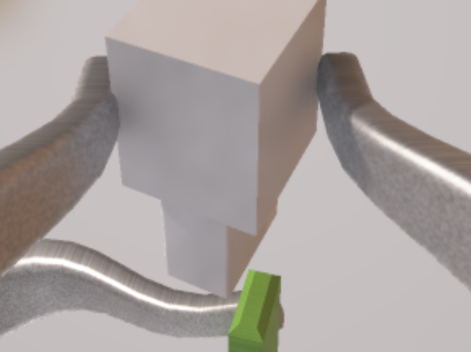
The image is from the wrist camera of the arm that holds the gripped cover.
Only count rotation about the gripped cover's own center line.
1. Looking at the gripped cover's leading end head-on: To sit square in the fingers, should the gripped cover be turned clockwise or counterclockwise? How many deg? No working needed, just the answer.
Clockwise, 27°
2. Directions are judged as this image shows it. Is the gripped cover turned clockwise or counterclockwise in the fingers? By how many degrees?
Clockwise, 27°
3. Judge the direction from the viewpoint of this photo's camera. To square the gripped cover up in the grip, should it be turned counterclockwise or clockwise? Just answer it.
Counterclockwise
